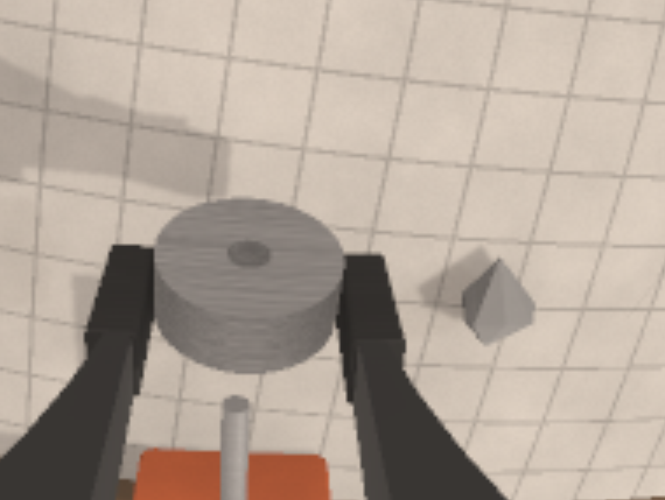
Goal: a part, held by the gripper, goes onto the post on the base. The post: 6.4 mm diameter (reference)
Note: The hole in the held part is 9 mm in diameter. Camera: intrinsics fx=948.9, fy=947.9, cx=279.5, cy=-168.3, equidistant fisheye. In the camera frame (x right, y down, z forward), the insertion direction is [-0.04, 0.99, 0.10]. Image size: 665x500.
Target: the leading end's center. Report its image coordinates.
(244, 310)
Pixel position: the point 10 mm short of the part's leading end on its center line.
(247, 276)
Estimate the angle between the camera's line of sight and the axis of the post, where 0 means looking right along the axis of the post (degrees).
50°
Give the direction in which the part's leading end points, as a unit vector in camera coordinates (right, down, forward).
[-0.08, 0.96, 0.26]
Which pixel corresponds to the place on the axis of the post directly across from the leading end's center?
(238, 305)
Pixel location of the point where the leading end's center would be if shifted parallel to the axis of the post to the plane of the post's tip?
(241, 409)
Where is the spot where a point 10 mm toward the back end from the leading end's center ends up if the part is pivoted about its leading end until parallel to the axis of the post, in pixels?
(245, 271)
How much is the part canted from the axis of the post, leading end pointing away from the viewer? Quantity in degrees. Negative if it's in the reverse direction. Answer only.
9
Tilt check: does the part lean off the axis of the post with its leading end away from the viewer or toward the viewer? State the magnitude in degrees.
Away, 9°
